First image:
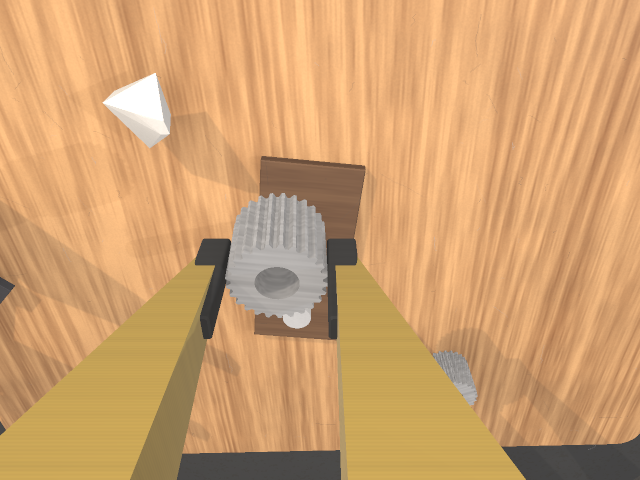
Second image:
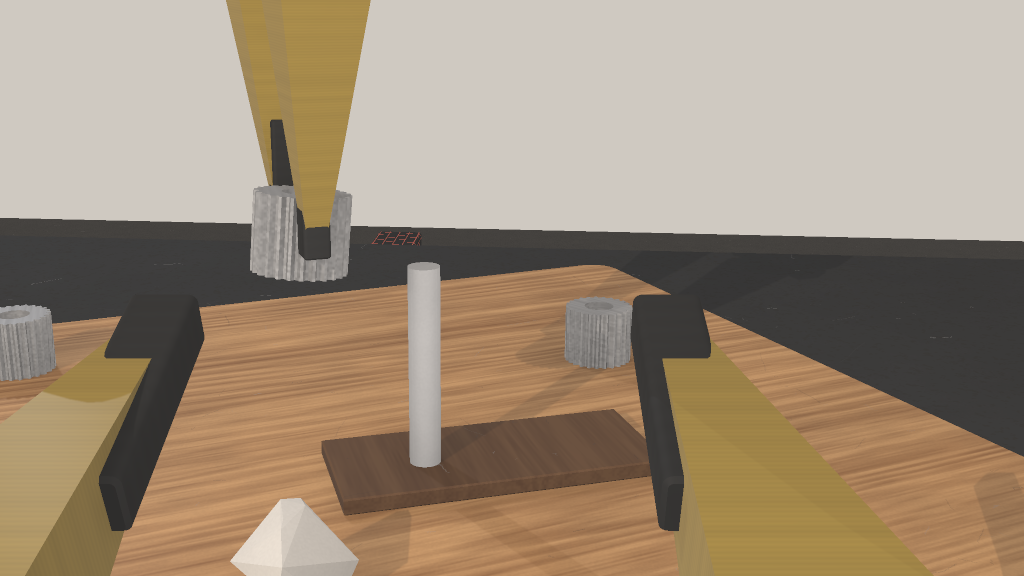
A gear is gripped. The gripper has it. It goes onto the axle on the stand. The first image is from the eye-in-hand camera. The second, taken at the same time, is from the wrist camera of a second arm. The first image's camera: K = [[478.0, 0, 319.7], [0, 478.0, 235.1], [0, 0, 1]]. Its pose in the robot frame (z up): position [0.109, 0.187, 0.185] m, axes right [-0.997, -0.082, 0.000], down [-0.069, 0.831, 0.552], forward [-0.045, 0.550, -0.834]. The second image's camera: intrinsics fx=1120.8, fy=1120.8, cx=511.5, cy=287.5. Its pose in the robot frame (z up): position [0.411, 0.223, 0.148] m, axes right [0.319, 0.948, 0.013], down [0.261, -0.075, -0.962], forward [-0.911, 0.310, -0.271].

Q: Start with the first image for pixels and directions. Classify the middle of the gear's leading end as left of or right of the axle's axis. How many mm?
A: left, 7.5 mm

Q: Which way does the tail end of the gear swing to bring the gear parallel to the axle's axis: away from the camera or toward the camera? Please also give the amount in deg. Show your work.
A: Leading end at (279, 230)
20 mm back along its center line: (277, 279)
If it were straight, that would be at (274, 273)
The difference has a component of 5.8 px away from the camera
At about 3.08 px/mm, that's 5.8 / 3.08 = 1.9 mm
Its tail end leans asin(1.9 / 20) = 5° that way, so its leading end points toward the camera
=> toward, 5°

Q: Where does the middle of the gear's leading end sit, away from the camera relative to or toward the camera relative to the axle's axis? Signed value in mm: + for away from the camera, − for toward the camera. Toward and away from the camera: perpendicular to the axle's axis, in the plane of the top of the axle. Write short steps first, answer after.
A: The first image: leading end at (279, 230), axle at (296, 318)
The second image: leading end at (299, 271), axle at (423, 266)
Let g be the gap along the axis, d the offset away from the first image's camera, and s the offset to the right in the first image
s ≈ -7.5 mm
In the first image it looks -24.7 mm out along the axis: 0.69 g + 0.73 d + 0.02 s = -24.7
In the second image it looks -33.8 mm across the axis (right is positive): 0.97 d - 0.22 s = -33.8
Solving: g = 3.1 mm, d = -36.5 mm
=> -36.5

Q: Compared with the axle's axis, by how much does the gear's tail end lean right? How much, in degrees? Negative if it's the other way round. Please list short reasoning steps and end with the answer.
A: Leading end at (279, 230)
20 mm back along its center line: (277, 279)
If it were straight, that would be at (274, 273)
The difference has a component of 3.3 px right
At about 3.94 px/mm, that's 3.3 / 3.94 = 0.8 mm
Its tail end leans asin(0.8 / 20) = 2° that way, so its leading end points left
=> 2

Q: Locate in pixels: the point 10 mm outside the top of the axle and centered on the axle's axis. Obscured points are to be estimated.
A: (295, 340)

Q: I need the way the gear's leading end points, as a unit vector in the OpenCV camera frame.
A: [-0.03, -0.63, 0.78]

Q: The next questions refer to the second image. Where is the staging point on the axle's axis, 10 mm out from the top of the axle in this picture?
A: (423, 232)

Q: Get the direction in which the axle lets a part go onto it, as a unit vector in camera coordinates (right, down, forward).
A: [-0.01, 0.96, 0.27]

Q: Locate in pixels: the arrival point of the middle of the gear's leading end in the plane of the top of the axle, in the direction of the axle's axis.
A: (299, 281)

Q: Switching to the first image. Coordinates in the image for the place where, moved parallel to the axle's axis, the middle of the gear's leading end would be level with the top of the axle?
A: (280, 225)
